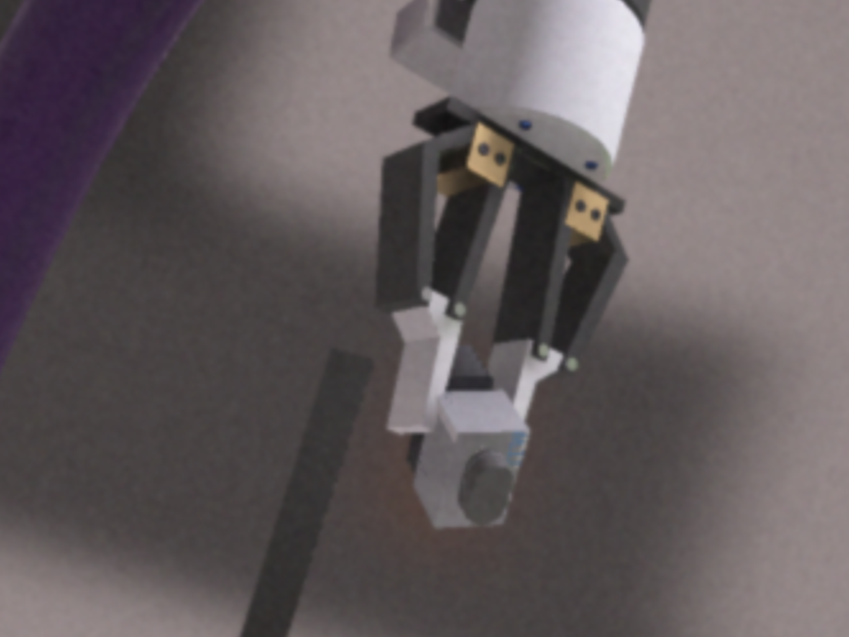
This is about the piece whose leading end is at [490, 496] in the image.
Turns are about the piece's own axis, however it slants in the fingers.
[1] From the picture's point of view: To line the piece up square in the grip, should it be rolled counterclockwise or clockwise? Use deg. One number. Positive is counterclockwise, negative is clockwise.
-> -24
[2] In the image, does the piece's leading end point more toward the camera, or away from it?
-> Toward
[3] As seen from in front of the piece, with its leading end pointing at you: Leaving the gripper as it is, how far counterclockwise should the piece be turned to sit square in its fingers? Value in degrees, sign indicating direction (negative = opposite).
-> -24
